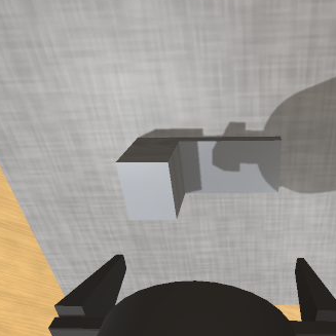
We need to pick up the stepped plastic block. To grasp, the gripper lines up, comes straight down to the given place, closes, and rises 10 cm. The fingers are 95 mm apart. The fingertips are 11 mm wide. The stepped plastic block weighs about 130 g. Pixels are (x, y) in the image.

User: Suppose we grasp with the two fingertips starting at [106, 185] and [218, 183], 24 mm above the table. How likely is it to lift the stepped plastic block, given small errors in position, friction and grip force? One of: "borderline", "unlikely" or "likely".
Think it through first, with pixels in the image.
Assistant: Way in: clear.
The fingers overlap it by 28 mm from their tips.
Width at the pads: 36 mm
Once gripped, the pads press on it head-on.
Weight: about 130 g
Center of mass: [180, 173], 21 mm horizontally from the middle of where it's gripped
The pads can hold that.
Answer: likely
